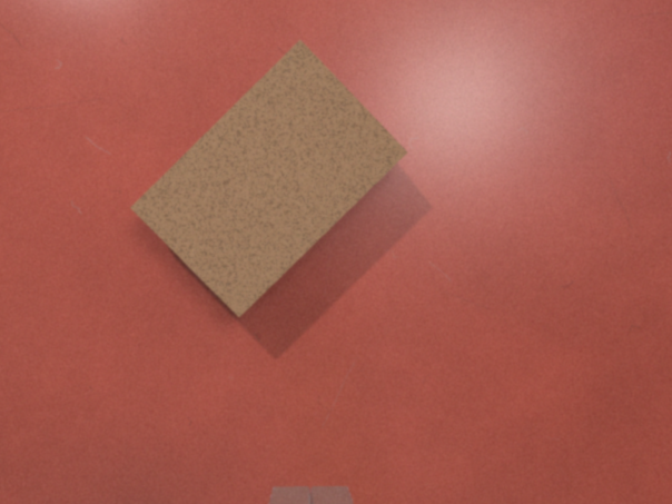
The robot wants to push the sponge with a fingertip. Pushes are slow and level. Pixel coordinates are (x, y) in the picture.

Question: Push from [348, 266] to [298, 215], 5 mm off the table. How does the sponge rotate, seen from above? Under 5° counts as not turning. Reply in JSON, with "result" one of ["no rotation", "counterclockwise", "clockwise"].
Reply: {"result": "no rotation"}
